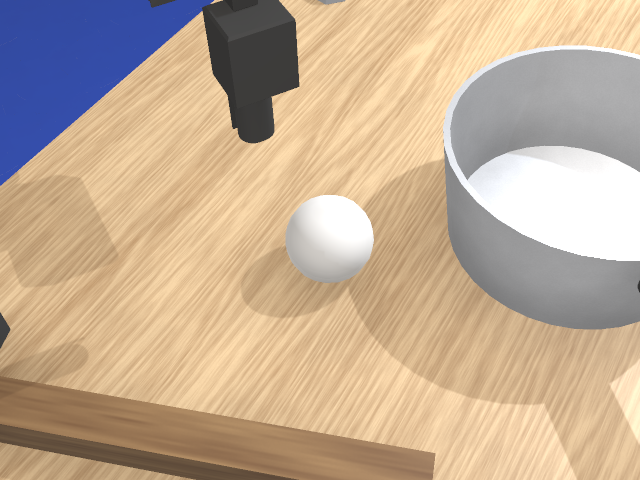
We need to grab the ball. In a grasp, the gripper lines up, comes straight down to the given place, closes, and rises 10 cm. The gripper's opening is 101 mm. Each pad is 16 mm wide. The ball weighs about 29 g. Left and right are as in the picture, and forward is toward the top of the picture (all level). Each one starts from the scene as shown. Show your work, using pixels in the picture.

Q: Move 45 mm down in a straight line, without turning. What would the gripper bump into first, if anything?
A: Path of the gripper's tip: (204, 58) to (216, 130)
Height above the table: 106 mm to 61 mm
Nothing is in the way.
Answer: Nothing

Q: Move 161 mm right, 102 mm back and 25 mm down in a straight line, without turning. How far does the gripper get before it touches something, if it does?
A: Path of the gripper's tip: (204, 58) to (586, 256)
Height above the table: 106 mm to 81 mm
Nothing is in the way.
Answer: All the way

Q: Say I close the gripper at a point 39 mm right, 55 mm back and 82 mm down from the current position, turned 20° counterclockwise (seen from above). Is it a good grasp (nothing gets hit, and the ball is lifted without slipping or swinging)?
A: Open fingertips: (224, 208) and (371, 312)
Their height above the table: 24 mm
Way in: clear.
The fingers overlap it by 16 mm from their tips.
They meet a corner or a slope.
That's too steep for friction to hold.
Answer: No.

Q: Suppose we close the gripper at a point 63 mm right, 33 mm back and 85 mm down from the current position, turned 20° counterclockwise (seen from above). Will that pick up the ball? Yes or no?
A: Open fingertips: (272, 181) and (418, 278)
Their height above the table: 21 mm
Way in: clear.
The fingers overlap it by 24 mm from their tips.
Width at the pads: 43 mm
Once gripped, the pads press on it about 10° from head-on.
Weight: about 29 g
Center of mass: (329, 238), 11 mm horizontally from the middle of where it's gripped
The pads can hold that.
Answer: Yes
